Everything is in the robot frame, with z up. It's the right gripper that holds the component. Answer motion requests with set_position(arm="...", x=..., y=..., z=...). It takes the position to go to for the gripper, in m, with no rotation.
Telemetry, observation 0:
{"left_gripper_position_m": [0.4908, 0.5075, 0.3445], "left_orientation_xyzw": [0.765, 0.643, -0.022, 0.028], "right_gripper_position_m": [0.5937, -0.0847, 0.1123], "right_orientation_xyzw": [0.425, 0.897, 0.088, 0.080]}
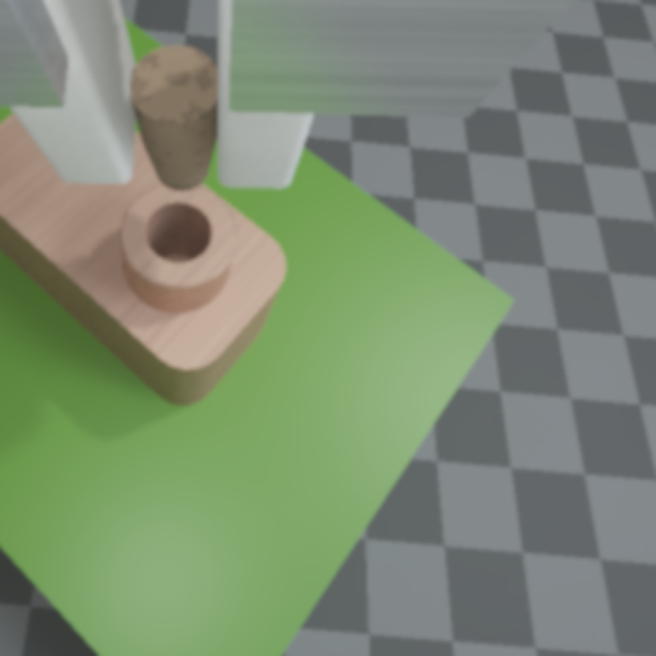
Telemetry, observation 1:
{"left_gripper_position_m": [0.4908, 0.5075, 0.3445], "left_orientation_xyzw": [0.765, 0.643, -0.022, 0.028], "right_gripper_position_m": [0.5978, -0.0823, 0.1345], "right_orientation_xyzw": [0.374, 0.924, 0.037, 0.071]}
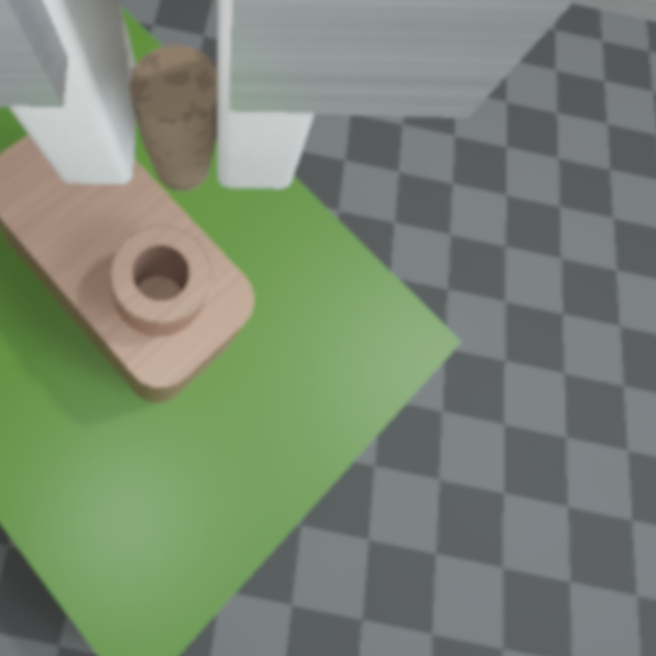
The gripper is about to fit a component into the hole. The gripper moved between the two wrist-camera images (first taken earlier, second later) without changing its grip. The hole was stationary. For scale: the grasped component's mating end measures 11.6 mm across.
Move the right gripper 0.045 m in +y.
set_position(arm="right", x=0.5978, y=-0.0373, z=0.1345)
